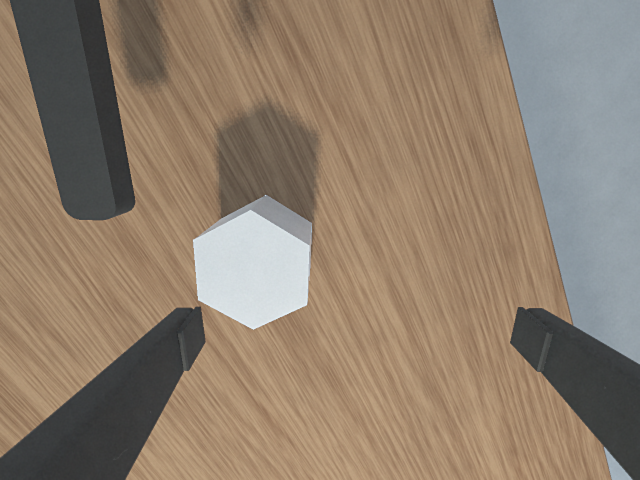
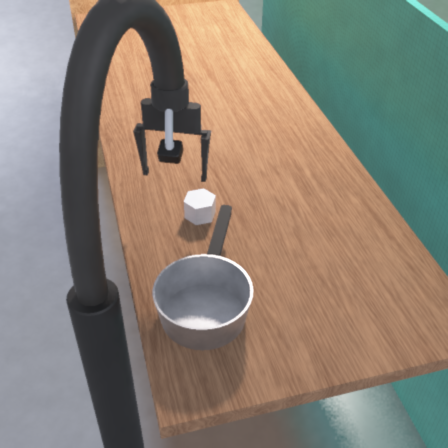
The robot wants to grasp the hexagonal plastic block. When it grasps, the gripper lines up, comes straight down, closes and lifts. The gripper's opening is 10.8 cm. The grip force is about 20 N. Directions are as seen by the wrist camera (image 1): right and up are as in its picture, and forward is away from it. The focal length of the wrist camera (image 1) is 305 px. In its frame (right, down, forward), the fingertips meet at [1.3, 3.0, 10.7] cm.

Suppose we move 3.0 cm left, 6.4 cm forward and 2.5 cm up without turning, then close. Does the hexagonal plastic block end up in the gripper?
Yes.

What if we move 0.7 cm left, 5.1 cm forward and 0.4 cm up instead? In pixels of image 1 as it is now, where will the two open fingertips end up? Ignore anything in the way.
[227, 290] and [436, 290]
